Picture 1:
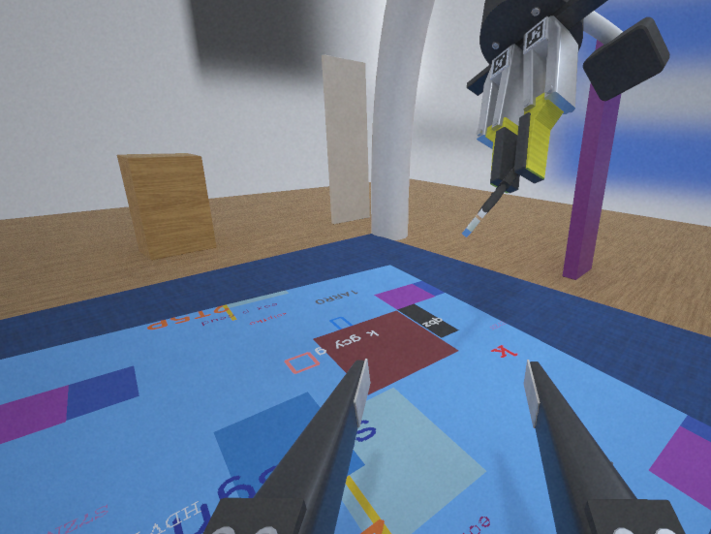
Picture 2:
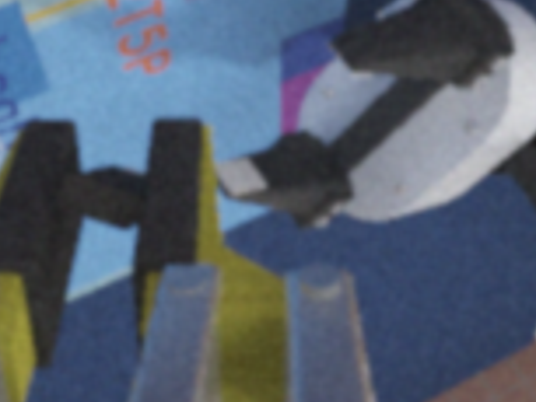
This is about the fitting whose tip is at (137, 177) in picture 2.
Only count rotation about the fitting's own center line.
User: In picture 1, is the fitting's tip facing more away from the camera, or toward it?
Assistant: Toward

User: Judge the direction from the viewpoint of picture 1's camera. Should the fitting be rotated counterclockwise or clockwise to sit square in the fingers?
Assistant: Clockwise

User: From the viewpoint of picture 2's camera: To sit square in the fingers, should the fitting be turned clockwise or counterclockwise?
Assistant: Counterclockwise

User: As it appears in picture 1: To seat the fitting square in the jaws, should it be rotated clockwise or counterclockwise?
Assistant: Clockwise

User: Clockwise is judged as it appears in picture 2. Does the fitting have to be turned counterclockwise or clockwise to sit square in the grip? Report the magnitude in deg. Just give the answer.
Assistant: Counterclockwise, 19.7°
